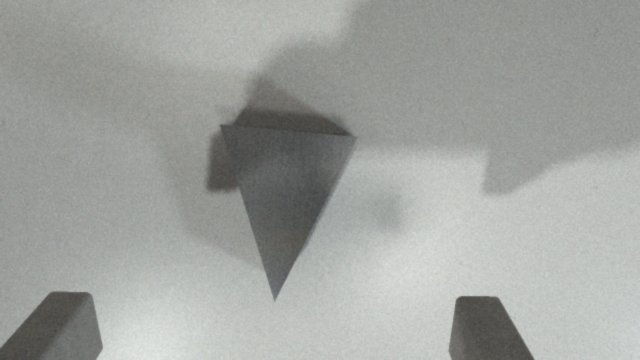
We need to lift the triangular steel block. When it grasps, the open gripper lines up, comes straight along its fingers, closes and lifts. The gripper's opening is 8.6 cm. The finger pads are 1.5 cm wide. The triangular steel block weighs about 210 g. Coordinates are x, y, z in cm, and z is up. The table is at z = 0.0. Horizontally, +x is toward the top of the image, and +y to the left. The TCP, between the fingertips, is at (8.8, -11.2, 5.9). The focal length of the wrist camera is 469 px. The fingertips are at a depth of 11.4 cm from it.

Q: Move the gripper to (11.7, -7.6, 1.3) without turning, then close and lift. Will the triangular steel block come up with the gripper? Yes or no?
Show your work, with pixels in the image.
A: Open fingertips: (49, 179) and (307, 182)
Their height above the table: 1.3 cm
Way in: a finger hits the triangular steel block at (315, 221).
Answer: No
